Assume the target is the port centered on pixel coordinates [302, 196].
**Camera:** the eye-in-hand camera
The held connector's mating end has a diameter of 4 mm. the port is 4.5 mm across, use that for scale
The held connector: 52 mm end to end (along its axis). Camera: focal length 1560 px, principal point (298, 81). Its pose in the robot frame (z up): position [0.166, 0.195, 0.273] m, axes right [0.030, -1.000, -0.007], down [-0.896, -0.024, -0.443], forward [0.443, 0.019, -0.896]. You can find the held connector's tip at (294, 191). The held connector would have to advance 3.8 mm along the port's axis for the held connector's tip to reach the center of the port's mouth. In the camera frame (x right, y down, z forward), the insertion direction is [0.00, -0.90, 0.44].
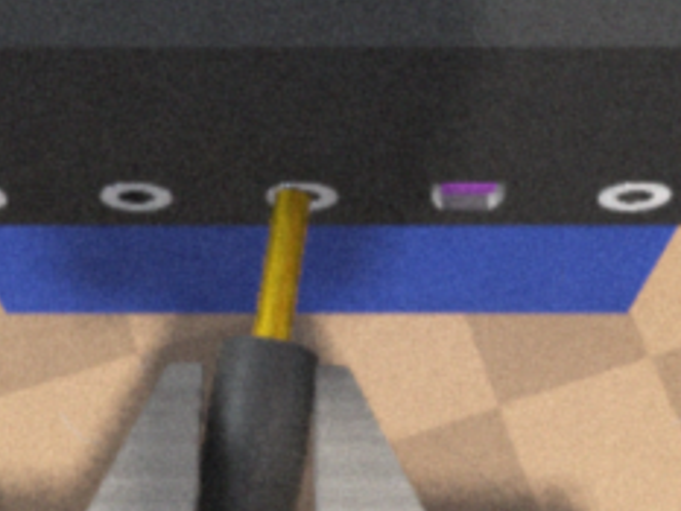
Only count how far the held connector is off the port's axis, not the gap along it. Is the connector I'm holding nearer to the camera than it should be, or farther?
It's nearer than it should be.
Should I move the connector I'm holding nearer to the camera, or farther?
I should move it farther.
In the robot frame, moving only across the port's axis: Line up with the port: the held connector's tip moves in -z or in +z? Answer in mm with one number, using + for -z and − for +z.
10.9
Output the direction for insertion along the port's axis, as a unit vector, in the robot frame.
[1.00, 0.03, 0.00]
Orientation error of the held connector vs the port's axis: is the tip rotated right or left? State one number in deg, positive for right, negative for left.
8.0
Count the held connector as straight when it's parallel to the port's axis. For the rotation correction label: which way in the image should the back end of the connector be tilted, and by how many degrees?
Right, 8.0°
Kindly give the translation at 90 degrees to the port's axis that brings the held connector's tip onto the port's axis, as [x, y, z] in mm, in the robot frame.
[0.0, -0.8, -10.9]
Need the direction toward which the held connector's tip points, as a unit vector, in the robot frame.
[0.99, -0.11, 0.02]
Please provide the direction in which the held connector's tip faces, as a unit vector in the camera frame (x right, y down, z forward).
[0.14, -0.89, 0.42]
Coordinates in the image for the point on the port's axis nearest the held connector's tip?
(302, 227)
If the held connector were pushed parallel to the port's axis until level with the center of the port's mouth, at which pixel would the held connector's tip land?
(294, 159)
